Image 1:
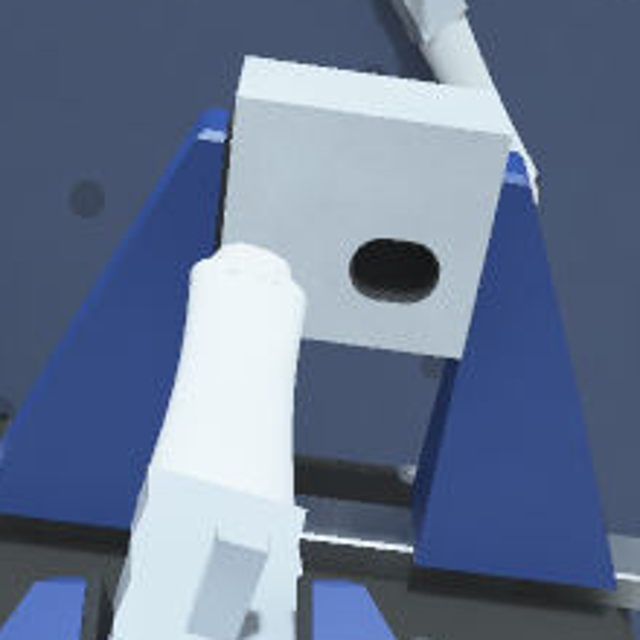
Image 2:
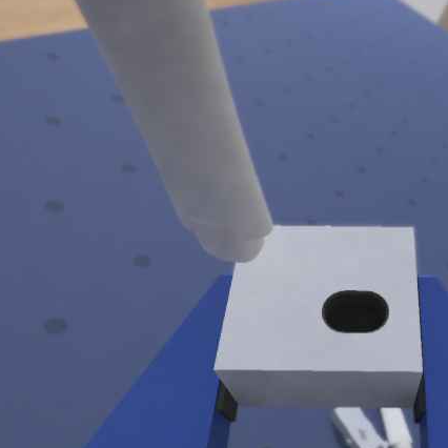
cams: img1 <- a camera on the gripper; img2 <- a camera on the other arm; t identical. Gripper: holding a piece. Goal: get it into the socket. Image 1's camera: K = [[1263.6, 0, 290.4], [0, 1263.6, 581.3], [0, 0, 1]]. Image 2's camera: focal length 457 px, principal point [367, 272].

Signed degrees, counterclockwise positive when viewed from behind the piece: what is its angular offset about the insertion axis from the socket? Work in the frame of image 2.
-10
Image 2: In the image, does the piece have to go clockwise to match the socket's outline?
No.
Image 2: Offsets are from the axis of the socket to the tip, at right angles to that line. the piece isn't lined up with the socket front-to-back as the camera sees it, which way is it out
back, away from the camera
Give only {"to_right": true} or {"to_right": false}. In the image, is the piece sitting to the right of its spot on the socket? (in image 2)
{"to_right": false}
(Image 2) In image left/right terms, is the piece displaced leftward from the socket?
Yes
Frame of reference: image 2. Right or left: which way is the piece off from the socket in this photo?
It's off to the left.
